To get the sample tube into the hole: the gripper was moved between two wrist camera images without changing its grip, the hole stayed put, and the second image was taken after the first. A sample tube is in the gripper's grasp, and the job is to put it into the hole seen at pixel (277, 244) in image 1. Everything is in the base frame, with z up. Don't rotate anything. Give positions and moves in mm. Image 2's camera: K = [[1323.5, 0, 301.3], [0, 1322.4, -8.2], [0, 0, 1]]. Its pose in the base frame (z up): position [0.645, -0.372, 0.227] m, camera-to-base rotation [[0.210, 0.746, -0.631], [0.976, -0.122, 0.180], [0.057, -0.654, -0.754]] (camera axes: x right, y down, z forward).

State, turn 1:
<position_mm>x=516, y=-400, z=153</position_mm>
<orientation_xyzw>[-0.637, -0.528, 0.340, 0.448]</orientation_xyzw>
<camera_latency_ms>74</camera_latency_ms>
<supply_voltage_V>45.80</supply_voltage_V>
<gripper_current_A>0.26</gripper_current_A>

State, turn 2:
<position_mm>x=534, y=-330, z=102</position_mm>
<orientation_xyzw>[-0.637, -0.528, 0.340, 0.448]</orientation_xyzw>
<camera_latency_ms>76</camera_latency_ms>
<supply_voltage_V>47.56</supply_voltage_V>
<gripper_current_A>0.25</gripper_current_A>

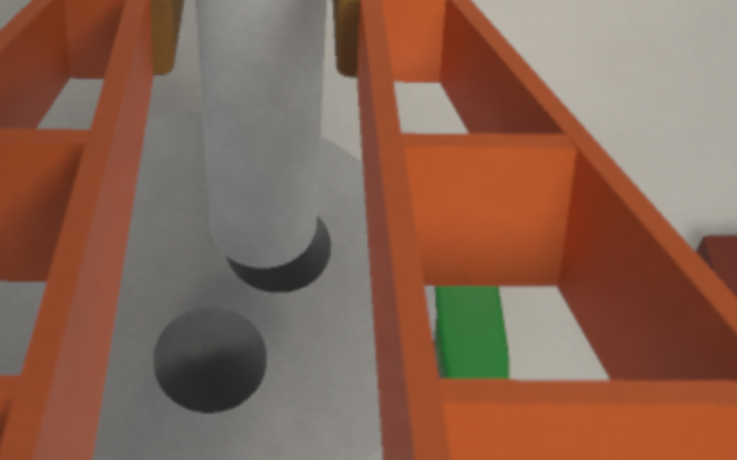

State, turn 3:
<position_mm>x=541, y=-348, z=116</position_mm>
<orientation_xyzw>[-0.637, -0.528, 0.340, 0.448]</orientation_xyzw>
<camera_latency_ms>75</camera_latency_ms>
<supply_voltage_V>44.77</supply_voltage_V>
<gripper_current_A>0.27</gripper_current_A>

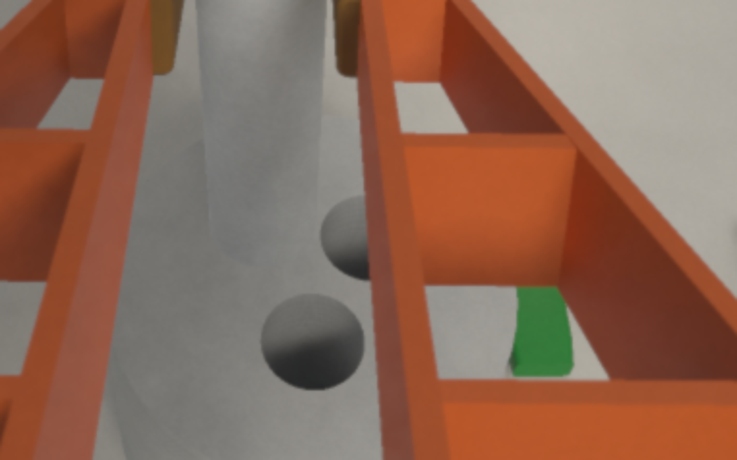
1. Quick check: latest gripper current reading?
0.27 A

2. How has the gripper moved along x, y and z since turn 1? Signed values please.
x=25, y=52, z=-37
